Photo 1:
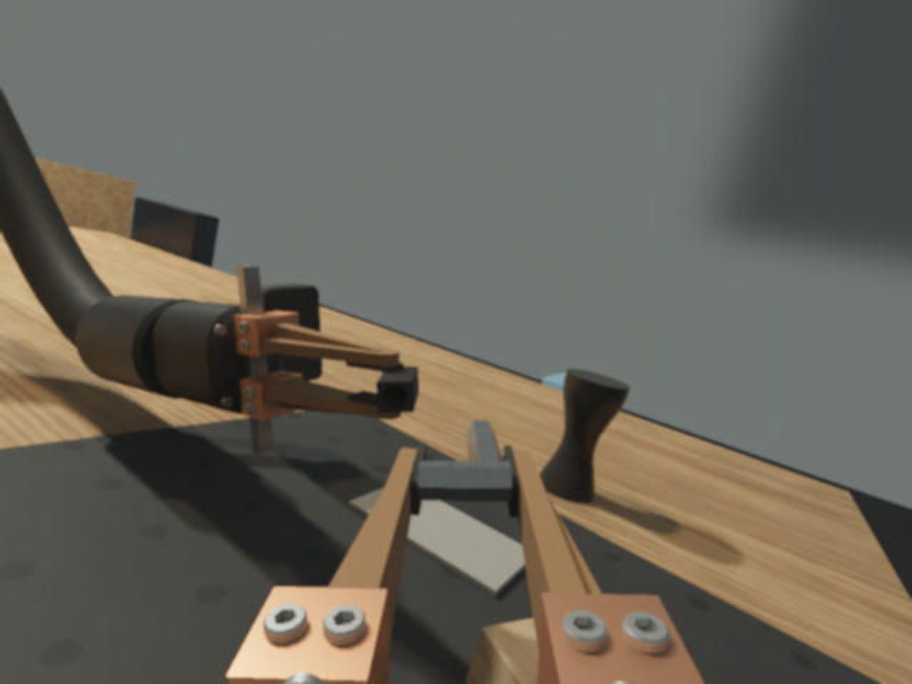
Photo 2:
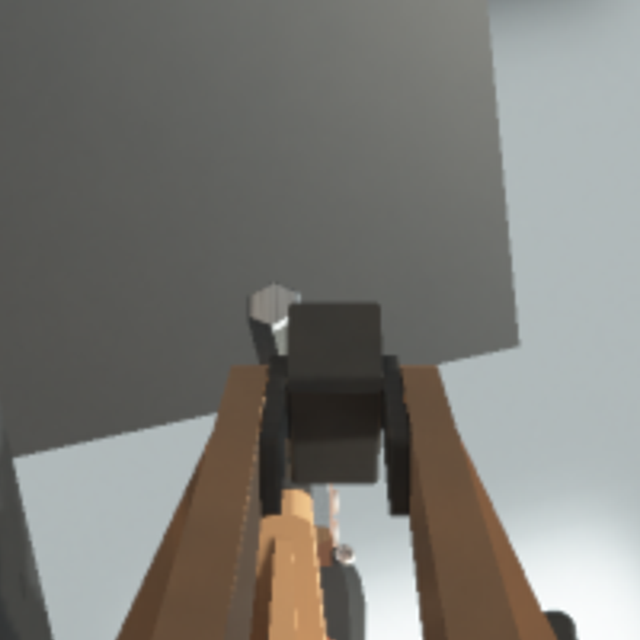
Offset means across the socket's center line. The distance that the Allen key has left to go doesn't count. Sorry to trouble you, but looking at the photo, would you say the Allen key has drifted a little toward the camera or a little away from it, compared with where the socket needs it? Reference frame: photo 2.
away

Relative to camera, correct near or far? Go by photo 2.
Near

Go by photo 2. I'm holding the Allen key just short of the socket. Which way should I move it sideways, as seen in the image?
Right.

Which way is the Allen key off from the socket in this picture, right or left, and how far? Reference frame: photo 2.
Left, 8.3 mm

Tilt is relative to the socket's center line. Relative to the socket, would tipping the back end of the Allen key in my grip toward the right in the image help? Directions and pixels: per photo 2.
No

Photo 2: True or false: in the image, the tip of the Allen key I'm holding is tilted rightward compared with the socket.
False

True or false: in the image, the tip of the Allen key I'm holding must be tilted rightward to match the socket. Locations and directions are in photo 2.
True
